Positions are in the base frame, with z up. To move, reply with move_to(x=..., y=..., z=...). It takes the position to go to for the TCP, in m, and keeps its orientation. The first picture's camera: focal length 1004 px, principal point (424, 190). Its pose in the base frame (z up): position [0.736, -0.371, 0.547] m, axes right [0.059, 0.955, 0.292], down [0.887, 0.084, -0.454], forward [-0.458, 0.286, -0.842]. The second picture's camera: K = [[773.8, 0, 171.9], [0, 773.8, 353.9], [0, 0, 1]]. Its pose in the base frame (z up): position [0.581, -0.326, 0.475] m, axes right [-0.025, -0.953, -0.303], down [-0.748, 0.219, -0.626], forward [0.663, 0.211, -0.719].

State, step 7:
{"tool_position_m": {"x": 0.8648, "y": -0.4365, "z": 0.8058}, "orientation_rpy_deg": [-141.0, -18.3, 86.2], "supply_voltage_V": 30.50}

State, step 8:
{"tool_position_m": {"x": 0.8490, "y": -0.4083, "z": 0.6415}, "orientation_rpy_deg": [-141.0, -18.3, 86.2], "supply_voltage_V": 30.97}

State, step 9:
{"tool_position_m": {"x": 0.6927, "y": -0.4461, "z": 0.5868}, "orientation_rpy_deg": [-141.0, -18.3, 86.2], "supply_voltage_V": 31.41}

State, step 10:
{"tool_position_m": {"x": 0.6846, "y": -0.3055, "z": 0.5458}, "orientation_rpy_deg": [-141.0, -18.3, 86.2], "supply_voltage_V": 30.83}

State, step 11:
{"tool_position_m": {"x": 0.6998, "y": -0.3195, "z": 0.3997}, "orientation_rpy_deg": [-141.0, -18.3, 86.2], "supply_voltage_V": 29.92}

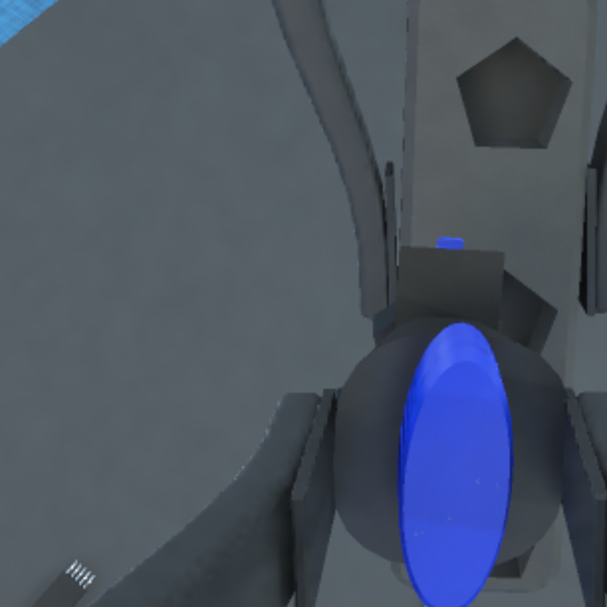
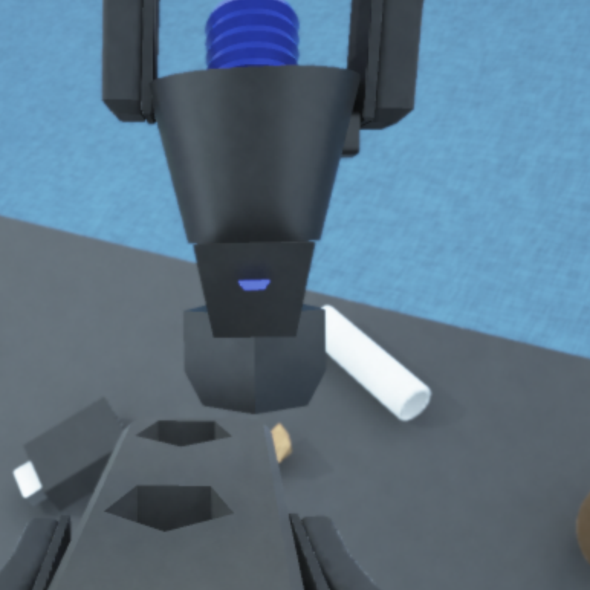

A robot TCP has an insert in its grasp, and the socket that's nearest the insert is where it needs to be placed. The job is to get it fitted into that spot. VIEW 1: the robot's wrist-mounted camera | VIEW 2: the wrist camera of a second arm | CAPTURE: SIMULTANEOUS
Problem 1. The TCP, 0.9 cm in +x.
move_to(x=0.7088, y=-0.3195, z=0.3997)
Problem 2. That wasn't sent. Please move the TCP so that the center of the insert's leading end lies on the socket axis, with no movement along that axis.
move_to(x=0.7066, y=-0.3030, z=0.3995)
